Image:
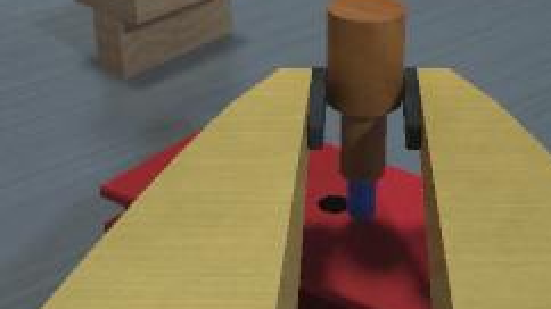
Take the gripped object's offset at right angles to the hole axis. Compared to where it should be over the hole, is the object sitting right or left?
right

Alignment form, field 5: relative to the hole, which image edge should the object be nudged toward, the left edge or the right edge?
Left edge

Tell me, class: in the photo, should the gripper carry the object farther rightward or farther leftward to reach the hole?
It should carry it farther leftward.

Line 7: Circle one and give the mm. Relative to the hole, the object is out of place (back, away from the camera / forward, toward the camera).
Forward, toward the camera, 5.9 mm

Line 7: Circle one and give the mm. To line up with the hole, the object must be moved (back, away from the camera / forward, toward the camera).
Back, away from the camera, 5.9 mm

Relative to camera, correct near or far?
Far
